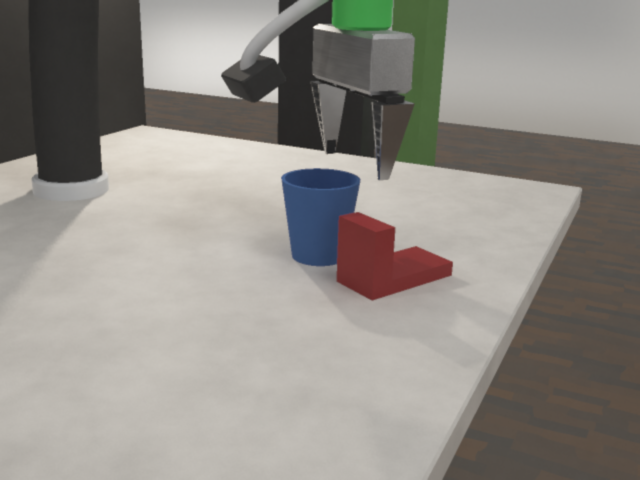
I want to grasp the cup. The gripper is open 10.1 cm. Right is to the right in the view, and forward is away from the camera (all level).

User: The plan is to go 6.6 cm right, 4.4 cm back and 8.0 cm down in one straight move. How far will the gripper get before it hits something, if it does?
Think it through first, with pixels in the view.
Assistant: Path of the gripper's tip: (355, 165) to (422, 261)
Height above the table: 8.9 cm to 0.8 cm
After 10.3 cm, the body of the gripper hits the cup at (300, 186).
Answer: About 10.3 cm
